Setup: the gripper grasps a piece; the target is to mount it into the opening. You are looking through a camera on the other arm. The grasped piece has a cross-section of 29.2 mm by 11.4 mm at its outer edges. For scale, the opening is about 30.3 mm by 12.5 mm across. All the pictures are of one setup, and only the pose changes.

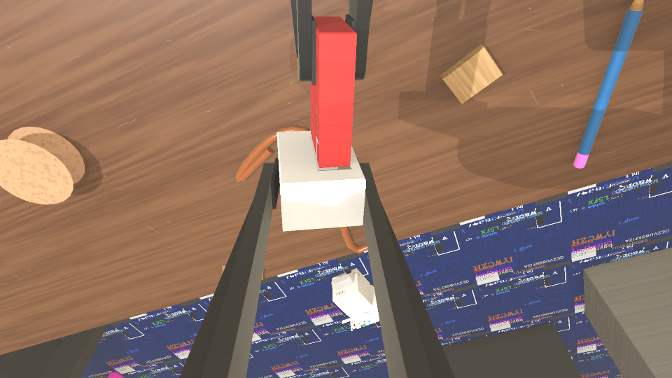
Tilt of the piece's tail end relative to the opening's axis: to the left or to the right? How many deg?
0°
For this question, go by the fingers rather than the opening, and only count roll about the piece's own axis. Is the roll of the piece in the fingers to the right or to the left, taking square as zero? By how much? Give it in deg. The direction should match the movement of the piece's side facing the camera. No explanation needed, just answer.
0°
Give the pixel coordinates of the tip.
(329, 149)
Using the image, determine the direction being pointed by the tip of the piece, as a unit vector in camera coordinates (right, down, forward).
[-0.03, 0.85, 0.53]
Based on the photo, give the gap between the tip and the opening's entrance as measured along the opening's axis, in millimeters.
0.7

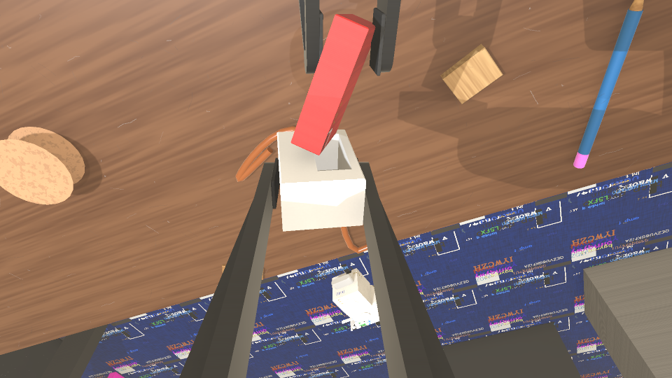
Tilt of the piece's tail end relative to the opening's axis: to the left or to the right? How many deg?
19° right
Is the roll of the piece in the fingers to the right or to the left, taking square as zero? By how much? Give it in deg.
22° left
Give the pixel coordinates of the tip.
(315, 138)
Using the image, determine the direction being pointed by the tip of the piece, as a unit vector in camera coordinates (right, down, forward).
[-0.35, 0.82, 0.45]
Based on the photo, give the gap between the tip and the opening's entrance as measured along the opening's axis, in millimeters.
3.7

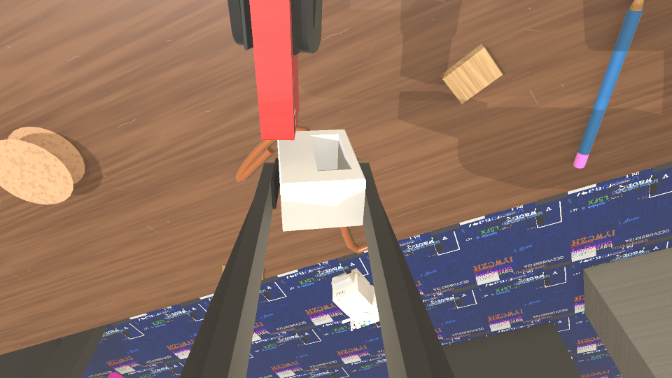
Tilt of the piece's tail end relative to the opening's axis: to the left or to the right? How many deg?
0°
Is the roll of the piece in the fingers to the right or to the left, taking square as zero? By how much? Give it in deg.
21° right
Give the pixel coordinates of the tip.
(282, 123)
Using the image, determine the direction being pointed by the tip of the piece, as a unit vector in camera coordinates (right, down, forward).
[-0.02, 0.84, 0.54]
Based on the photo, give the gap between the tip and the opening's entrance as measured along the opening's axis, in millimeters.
10.6

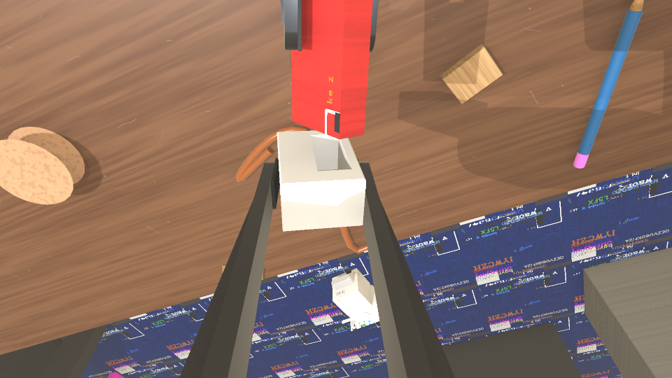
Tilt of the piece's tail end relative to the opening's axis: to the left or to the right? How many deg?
1° right
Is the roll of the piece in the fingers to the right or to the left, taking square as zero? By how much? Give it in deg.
30° right
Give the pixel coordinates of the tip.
(326, 128)
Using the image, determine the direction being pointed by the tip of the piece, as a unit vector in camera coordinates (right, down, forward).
[-0.03, 0.92, 0.39]
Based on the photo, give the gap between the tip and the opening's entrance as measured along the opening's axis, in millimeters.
10.4

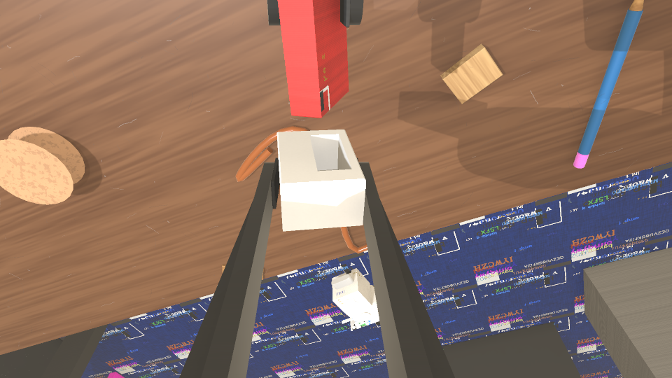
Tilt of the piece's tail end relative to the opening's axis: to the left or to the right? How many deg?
5° left
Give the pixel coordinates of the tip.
(322, 103)
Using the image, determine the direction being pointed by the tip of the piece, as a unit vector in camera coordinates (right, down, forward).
[0.05, 0.85, 0.52]
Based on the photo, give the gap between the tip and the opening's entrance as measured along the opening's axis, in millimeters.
18.2

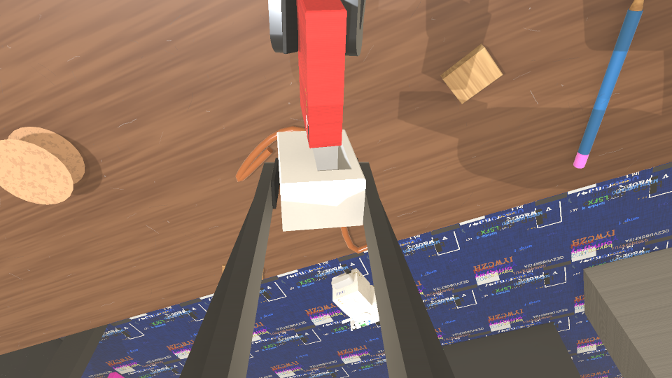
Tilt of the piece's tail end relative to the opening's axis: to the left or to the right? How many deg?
0°
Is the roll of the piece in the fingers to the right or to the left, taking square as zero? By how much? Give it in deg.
22° right
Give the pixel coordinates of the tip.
(319, 124)
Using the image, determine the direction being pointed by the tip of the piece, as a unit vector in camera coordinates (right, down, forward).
[-0.02, 0.74, 0.67]
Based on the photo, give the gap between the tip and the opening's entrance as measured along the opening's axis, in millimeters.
10.8

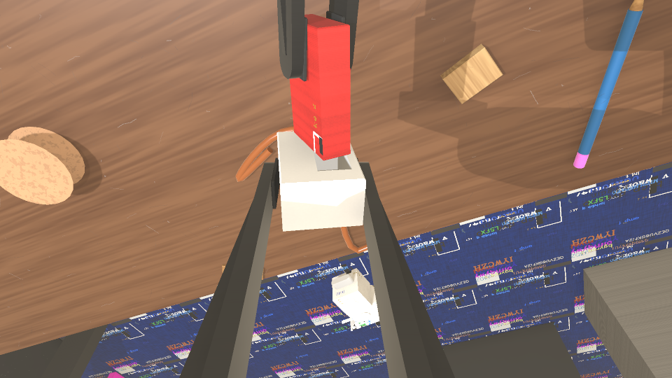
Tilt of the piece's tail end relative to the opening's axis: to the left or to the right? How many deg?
3° left
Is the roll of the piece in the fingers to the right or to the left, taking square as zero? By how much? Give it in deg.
0°
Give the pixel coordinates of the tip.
(320, 143)
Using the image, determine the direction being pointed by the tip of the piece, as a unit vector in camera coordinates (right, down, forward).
[0.02, 0.85, 0.52]
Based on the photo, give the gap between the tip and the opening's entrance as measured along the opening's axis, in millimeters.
0.8
